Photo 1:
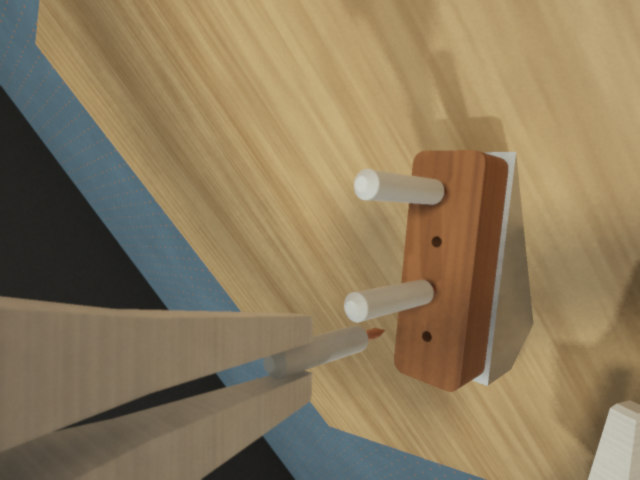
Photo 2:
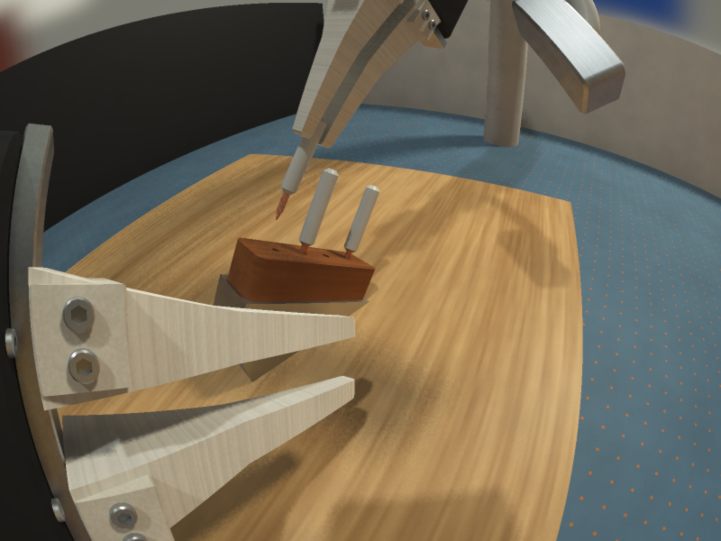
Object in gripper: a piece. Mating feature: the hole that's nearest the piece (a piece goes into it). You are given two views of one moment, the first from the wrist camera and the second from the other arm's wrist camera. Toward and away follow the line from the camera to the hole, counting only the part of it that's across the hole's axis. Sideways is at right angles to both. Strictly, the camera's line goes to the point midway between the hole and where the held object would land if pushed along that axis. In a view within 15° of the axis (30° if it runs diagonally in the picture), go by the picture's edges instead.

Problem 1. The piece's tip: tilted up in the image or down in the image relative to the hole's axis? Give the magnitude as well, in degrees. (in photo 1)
0.6° down

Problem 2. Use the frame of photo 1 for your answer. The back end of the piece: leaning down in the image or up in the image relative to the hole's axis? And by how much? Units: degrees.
0.6° up

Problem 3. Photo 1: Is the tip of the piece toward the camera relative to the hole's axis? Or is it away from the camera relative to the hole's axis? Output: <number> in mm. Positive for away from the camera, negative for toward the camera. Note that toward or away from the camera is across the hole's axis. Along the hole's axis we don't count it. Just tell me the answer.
7

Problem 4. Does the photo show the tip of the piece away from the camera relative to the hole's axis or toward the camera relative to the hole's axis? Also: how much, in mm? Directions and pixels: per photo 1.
7 mm away

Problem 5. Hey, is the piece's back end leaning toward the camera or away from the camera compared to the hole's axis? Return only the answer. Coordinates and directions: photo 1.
Toward

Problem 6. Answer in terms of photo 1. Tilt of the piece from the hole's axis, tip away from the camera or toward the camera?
Away

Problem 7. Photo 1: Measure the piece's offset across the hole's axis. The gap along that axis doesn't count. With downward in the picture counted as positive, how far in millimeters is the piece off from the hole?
-6 mm

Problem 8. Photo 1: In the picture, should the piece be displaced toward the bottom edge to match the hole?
Yes

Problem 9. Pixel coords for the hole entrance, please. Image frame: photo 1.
(426, 336)

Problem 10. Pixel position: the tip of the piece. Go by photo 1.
(384, 330)

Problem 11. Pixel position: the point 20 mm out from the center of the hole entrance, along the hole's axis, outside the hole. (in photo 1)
(393, 349)

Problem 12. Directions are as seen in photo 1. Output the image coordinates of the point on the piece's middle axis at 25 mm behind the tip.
(338, 343)

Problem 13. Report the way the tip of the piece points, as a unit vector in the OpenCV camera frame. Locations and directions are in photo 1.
[0.64, 0.01, 0.77]

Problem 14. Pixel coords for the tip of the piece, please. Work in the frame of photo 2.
(276, 220)

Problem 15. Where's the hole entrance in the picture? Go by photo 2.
(275, 249)

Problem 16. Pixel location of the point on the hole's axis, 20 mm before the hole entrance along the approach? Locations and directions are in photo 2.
(289, 208)

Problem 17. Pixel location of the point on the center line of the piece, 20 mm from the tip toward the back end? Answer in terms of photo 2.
(292, 180)

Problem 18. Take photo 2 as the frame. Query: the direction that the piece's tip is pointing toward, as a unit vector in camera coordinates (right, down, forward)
[-0.41, 0.88, 0.23]

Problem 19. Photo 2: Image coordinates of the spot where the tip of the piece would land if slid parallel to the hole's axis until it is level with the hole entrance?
(268, 242)

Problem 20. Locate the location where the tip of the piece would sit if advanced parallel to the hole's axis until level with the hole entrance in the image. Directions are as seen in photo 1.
(403, 324)

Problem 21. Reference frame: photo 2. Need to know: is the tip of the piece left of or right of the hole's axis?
Left

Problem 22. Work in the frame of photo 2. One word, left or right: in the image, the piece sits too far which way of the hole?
left

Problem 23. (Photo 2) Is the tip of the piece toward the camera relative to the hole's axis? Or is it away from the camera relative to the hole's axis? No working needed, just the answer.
Away

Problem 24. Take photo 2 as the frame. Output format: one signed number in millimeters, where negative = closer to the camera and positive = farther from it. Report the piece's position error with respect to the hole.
9
